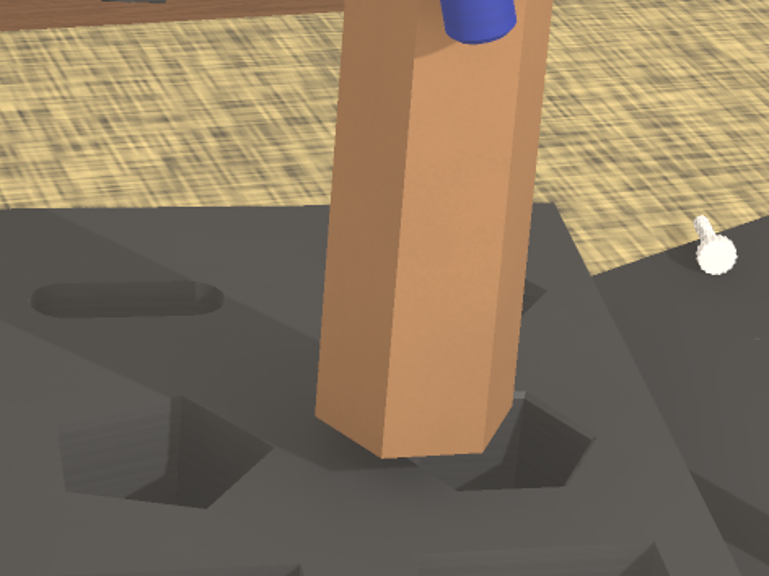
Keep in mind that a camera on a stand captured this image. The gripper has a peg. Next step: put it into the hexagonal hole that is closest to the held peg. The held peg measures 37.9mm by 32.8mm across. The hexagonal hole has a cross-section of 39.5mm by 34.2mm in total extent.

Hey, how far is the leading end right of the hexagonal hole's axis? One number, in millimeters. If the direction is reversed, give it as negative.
-15.3
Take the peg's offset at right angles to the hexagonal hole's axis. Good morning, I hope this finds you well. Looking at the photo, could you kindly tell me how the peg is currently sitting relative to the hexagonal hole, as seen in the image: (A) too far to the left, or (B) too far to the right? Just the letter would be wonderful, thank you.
A
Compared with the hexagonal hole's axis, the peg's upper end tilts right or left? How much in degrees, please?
0 degrees
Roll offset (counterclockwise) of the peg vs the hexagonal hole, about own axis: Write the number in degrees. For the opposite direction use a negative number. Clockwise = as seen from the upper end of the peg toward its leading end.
1
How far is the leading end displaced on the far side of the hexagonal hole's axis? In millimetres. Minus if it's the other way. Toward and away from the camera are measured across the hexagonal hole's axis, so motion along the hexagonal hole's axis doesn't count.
-4.8
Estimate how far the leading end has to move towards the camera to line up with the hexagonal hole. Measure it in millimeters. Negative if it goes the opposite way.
-4.8
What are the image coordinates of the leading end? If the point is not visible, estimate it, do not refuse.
[414, 410]
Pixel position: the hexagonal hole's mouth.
[492, 439]
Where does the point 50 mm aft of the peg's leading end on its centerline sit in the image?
[435, 172]
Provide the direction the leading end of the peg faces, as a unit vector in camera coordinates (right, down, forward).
[-0.12, 0.92, 0.36]
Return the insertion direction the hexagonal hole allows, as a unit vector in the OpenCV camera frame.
[-0.13, 0.93, 0.36]
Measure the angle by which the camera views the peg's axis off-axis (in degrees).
60 degrees
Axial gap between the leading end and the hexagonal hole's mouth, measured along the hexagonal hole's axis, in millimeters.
7.5 mm
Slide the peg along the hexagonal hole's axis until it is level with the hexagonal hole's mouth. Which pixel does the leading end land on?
[411, 445]
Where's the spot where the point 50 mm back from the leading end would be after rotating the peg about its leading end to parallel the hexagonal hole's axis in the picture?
[437, 171]
